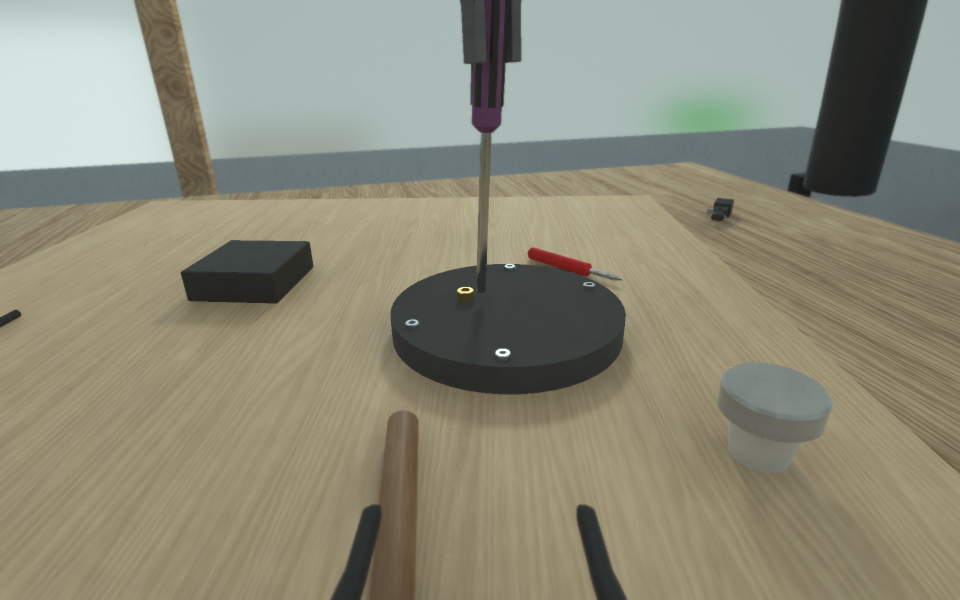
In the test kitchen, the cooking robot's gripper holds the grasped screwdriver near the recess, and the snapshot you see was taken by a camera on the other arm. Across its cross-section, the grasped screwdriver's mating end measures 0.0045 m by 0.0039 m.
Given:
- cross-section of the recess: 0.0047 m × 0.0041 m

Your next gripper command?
Swing the grasped screwdriver's top 2° left and 3° away from the camera, pivoting on its lower end. Turn it 14° counterclockwise, as seen from its top. Shift the grasped screwdriver 7 mm left and 2 mm away from the camera. Then guide it straight in.
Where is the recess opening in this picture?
(465, 289)
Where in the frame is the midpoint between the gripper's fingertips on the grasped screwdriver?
(493, 62)
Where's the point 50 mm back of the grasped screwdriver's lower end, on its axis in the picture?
(484, 185)
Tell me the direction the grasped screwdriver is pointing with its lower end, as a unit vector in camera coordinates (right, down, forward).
[-0.03, 0.88, 0.47]
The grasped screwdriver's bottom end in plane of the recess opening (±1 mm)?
yes
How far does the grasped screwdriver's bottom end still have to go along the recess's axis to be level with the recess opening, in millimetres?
0 mm
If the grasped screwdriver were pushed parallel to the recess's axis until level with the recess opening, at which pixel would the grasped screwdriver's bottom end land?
(480, 291)
